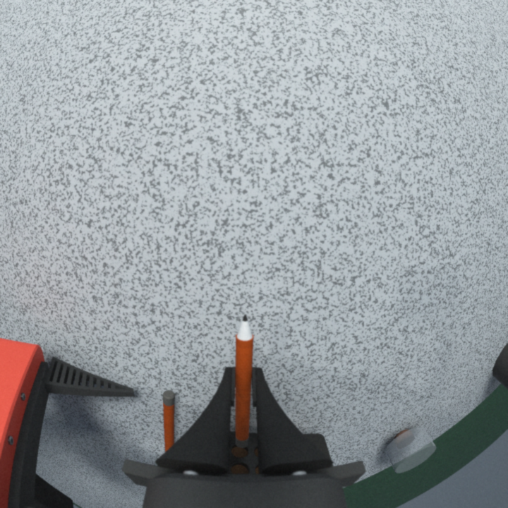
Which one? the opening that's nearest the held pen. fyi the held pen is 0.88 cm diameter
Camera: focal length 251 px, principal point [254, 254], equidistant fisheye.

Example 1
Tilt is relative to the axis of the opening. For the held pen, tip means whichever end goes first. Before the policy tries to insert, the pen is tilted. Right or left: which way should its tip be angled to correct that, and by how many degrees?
Left, 8 degrees
